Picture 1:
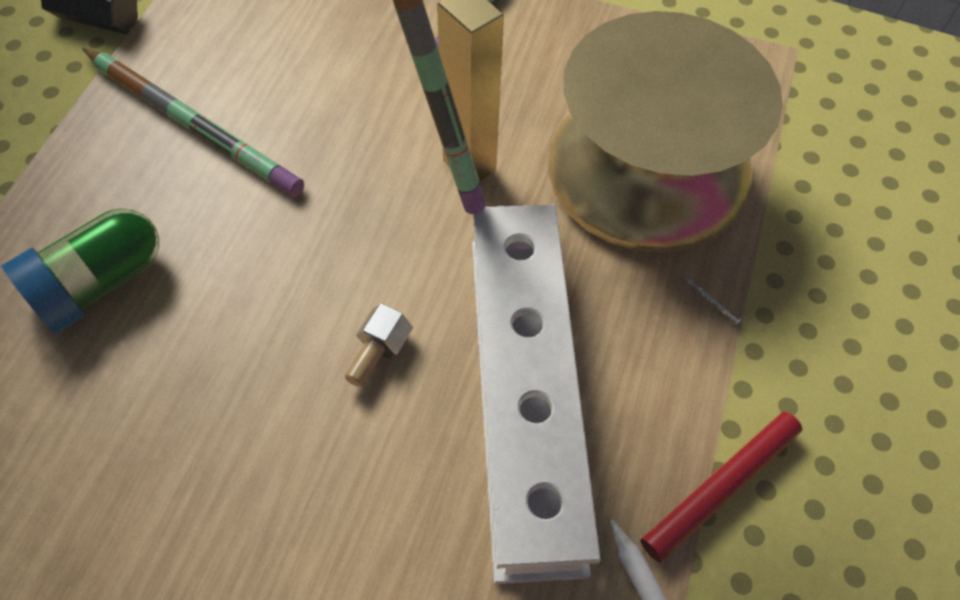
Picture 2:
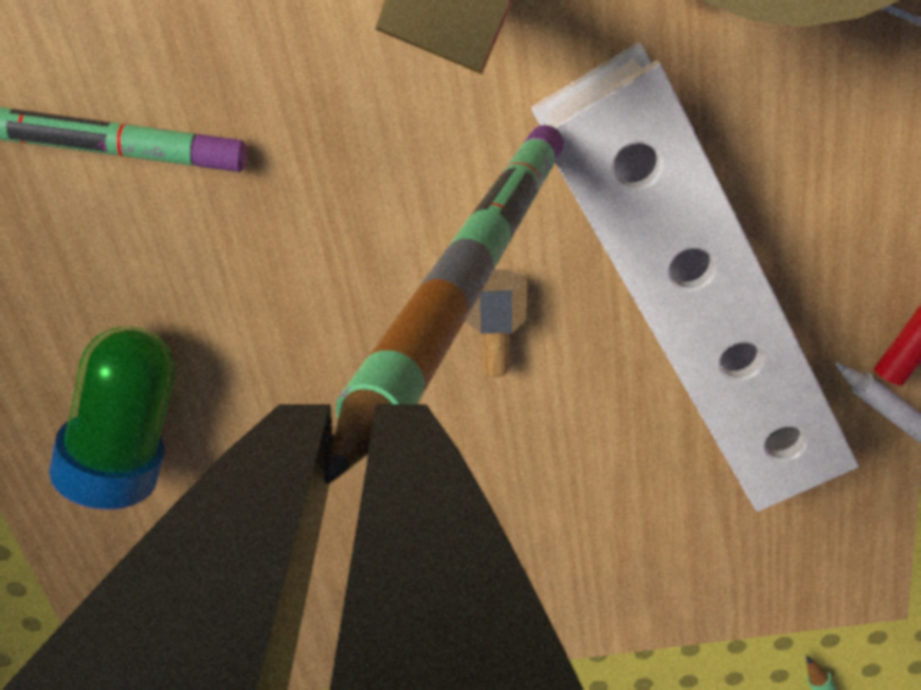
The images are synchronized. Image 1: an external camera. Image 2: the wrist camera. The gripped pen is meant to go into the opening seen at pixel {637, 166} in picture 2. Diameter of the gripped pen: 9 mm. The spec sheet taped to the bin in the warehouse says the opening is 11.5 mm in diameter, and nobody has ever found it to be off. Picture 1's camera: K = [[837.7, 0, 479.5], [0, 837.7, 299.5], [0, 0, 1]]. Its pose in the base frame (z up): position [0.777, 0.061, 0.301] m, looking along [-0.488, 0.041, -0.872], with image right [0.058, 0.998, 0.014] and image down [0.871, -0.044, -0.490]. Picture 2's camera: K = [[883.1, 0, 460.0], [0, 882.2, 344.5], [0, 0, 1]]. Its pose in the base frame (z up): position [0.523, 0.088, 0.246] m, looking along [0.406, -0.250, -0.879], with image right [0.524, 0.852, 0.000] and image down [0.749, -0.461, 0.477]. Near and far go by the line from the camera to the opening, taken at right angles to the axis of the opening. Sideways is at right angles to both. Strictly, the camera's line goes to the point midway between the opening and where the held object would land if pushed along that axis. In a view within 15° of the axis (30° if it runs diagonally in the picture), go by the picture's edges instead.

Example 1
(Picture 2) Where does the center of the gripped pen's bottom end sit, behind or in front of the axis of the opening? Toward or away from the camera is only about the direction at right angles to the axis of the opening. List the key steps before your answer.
Picture 2: leading end at [546, 141], opening at [637, 166]
Picture 1: leading end at [475, 207], opening at [520, 247]
Let g be the gap along the axis, d the offset away from picture 2's camera, and s the offset to the right in picture 2
s ≈ -17.6 mm
In picture 2 it looks -16.8 mm out along the axis: 0.35 g + 0.93 d + 0.1 s = -16.8
In picture 1 it looks 13.7 mm out along the axis: 0.55 g - 0.83 d + 0.08 s = 13.7
Solving: g = 2.0 mm, d = -16.9 mm
Final answer: in front
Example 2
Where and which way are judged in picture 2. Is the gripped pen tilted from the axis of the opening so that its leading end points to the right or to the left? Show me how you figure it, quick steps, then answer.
Leading end at [546, 141]
50 mm back along its center line: [502, 209]
If it were straight, that would be at [568, 211]
The difference has a component of 58.6 px to the left
At about 5.13 px/mm, that's 58.6 / 5.13 = 11.4 mm
Its back end leans asin(11.4 / 50) = 13° that way, so its leading end points to the right
Final answer: right
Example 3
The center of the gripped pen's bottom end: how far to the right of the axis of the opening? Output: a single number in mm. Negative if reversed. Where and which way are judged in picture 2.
-17.6
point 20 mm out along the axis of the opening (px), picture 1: [523, 217]
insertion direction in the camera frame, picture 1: [-0.01, 0.49, 0.87]
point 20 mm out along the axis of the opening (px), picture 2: [652, 192]
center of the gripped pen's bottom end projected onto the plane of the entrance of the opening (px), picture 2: [545, 139]
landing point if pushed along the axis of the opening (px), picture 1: [475, 210]
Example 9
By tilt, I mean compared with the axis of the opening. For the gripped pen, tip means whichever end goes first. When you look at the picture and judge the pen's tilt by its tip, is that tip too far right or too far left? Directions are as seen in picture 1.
The tip is too far right.
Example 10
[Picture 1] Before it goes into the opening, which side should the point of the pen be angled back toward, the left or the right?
It should be angled back toward the left.
